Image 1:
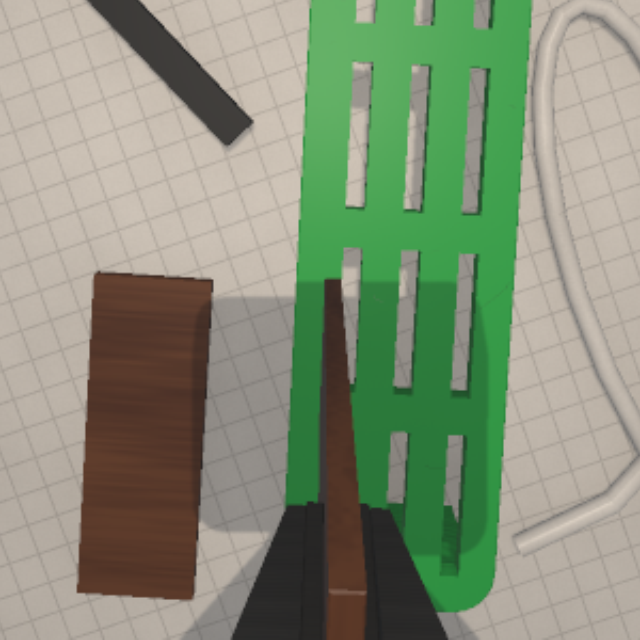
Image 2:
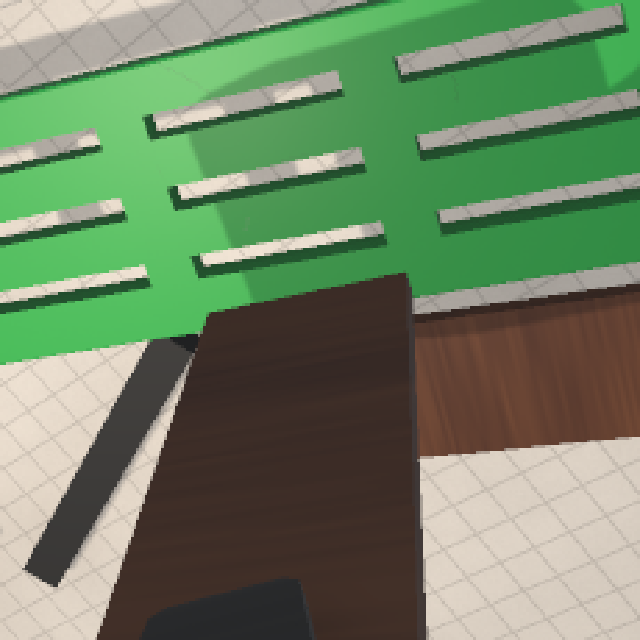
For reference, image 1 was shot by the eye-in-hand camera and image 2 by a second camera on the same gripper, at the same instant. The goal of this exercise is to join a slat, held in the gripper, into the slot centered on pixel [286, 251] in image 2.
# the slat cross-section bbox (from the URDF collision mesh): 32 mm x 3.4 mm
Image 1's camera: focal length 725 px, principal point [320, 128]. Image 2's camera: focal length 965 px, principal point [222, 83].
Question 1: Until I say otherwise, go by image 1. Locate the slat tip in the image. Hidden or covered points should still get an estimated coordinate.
[329, 351]
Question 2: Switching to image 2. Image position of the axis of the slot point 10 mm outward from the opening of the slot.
[276, 281]
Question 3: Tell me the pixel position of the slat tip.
[308, 301]
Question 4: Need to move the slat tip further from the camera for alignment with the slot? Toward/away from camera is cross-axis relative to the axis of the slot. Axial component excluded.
no
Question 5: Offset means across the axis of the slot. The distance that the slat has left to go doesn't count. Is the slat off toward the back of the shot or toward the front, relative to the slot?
Toward the back
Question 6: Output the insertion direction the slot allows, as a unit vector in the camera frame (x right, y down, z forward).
[0.21, -0.31, 0.93]
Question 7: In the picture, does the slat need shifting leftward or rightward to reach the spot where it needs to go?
It needs shifting leftward.
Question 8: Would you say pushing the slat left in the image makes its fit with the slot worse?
No
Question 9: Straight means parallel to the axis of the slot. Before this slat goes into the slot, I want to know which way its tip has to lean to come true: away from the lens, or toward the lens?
Toward the lens
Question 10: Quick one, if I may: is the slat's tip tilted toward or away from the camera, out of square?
Away
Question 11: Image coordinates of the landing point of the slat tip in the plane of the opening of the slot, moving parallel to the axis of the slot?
[316, 270]
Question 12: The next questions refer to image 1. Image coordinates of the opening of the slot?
[349, 320]
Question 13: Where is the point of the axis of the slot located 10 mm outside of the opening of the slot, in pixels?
[351, 334]
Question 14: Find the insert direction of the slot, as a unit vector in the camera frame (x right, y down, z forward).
[0.01, -0.05, 1.00]
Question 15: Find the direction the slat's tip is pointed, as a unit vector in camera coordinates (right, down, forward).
[0.00, -0.10, 0.99]
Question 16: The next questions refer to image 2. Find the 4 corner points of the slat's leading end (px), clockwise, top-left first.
[208, 312], [406, 270], [412, 290], [215, 330]
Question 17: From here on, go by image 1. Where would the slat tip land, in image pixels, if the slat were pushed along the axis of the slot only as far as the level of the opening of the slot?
[329, 335]
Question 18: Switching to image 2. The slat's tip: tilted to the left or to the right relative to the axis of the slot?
left
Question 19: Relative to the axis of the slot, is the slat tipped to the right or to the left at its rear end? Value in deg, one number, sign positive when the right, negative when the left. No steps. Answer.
3
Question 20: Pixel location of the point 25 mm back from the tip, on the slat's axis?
[292, 398]
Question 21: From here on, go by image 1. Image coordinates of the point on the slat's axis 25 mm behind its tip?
[331, 409]
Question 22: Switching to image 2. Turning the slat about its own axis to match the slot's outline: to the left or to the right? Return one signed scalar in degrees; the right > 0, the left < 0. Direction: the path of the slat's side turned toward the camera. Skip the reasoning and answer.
1
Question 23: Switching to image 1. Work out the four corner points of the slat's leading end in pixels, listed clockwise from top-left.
[324, 277], [341, 278], [334, 423], [319, 423]
